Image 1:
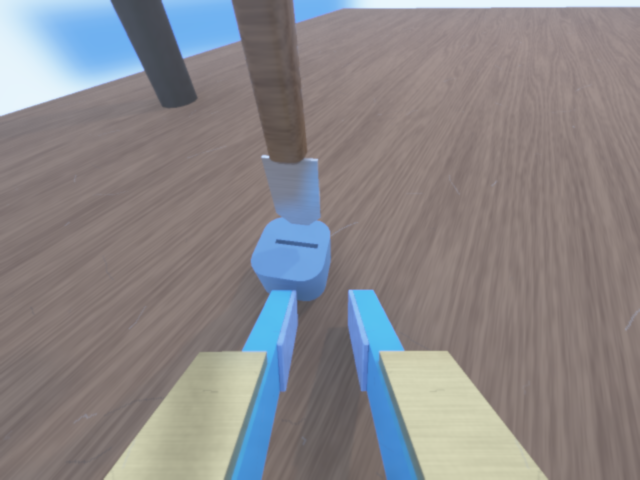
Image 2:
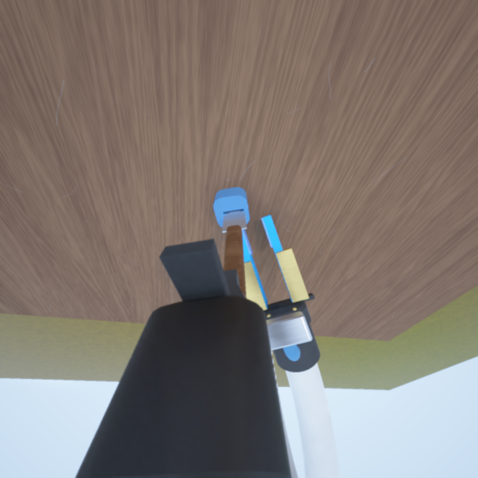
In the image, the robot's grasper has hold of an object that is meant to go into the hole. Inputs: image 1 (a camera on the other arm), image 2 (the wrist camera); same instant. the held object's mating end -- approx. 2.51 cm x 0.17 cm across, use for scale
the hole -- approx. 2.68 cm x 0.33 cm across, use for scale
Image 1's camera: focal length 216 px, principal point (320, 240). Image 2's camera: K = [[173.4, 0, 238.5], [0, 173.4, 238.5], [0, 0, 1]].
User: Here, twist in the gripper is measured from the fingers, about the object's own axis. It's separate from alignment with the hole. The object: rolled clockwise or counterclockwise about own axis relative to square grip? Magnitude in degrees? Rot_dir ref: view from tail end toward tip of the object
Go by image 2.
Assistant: 0 degrees

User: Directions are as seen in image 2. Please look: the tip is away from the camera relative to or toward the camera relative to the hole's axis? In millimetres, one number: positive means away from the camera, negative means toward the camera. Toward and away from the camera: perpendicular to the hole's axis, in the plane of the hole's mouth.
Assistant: -6

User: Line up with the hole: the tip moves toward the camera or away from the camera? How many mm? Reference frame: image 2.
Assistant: away, 6 mm

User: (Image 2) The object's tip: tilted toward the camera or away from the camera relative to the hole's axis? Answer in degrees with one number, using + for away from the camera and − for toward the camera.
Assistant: 2

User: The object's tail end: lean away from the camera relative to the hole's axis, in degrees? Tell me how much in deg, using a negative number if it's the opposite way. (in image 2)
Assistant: -2

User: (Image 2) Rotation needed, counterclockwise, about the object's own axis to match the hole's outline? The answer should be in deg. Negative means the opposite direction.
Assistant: 0

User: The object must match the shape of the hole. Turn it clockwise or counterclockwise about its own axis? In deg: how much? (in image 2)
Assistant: 0 degrees
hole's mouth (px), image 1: (296, 243)
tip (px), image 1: (300, 224)
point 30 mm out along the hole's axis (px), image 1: (287, 207)
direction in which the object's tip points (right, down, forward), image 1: [0.04, 0.64, 0.77]
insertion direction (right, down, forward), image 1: [0.06, 0.62, 0.79]
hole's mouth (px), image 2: (233, 211)
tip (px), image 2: (234, 211)
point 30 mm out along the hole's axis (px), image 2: (233, 224)
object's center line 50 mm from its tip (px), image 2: (234, 235)
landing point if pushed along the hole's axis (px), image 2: (234, 207)
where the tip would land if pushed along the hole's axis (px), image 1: (302, 237)

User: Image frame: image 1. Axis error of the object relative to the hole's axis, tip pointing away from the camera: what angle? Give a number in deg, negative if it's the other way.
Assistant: -1

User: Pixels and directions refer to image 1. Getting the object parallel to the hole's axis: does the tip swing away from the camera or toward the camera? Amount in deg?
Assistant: away, 1 degree
